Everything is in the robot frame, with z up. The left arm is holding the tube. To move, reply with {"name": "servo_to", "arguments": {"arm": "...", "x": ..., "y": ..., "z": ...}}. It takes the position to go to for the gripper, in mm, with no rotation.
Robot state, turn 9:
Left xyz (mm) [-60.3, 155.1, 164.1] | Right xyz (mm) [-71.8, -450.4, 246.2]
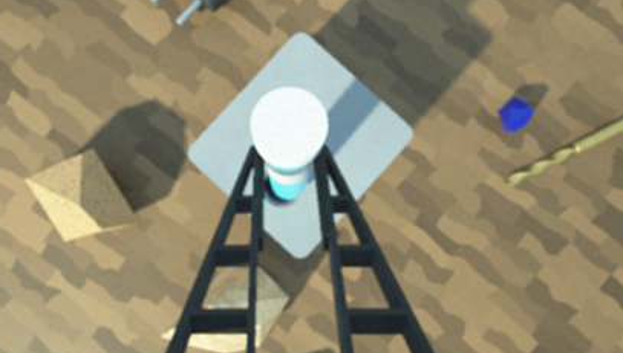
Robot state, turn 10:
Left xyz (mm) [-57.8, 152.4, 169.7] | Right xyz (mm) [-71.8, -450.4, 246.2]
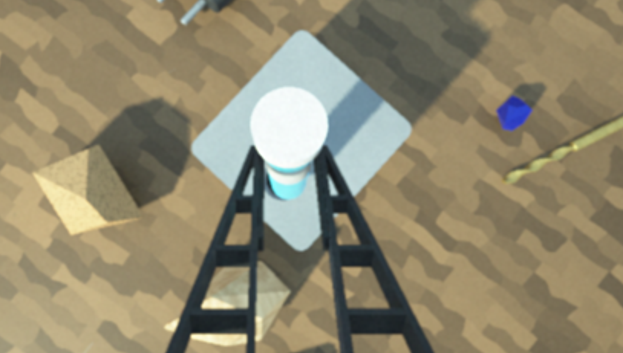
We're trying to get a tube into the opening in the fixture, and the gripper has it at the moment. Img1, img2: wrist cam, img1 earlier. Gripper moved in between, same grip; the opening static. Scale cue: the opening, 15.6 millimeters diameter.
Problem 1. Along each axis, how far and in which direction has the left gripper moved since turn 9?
[2.5, -2.7, 5.6]
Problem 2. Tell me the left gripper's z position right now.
169.7
